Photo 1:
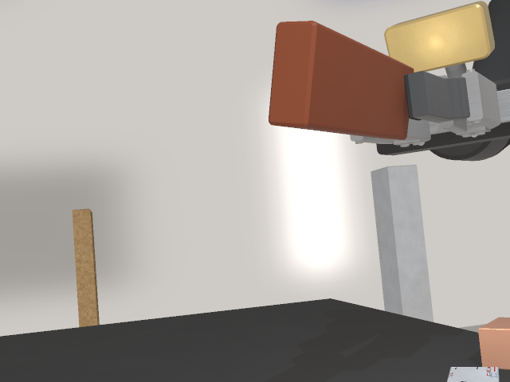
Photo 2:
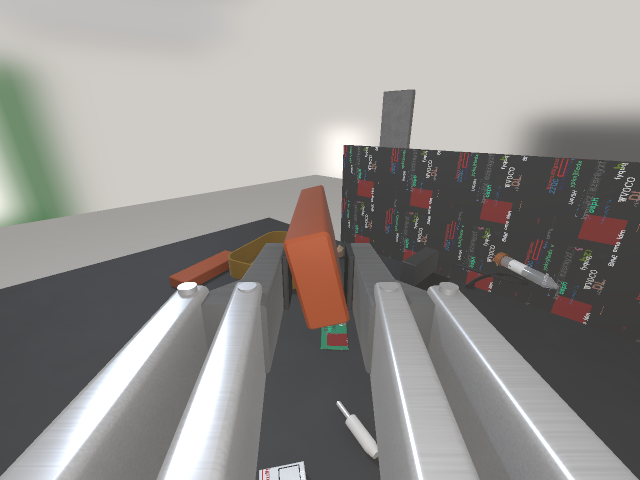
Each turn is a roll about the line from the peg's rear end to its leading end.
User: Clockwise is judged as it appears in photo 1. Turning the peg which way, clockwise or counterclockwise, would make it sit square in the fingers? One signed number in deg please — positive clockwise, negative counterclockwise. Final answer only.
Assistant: -13.5
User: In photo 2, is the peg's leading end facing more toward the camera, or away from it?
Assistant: away
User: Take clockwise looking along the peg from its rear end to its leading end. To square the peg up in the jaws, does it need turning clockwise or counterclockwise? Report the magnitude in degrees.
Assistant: clockwise, 13.5°
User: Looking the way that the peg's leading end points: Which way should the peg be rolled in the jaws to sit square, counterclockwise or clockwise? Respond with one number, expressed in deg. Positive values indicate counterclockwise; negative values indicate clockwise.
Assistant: -13.5
